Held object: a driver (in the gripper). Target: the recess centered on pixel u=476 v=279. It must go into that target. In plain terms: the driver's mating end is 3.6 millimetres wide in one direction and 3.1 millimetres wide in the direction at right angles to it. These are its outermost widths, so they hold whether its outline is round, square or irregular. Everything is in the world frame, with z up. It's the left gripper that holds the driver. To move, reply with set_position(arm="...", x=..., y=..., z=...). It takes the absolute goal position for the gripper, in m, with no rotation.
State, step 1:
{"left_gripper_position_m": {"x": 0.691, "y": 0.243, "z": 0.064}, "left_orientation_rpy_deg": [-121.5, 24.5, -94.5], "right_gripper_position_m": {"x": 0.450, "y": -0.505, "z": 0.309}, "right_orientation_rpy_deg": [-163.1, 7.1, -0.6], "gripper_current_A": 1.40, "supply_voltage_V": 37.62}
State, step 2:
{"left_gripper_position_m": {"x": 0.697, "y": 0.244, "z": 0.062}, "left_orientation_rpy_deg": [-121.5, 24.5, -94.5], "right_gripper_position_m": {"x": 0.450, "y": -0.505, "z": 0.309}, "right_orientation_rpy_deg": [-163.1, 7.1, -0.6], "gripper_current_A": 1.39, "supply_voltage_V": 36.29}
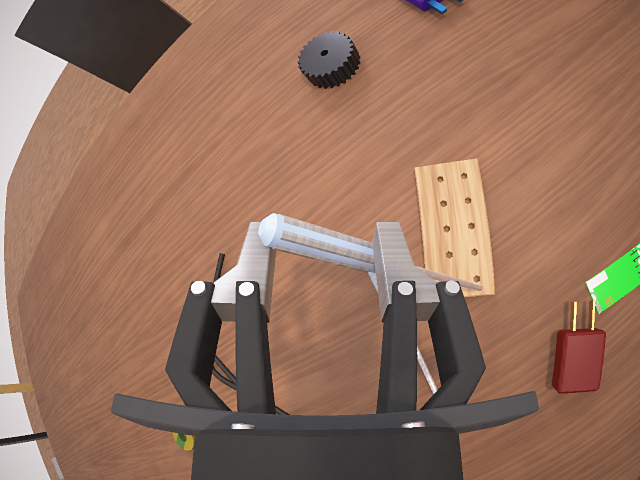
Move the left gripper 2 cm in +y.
set_position(arm="left", x=0.697, y=0.264, z=0.062)
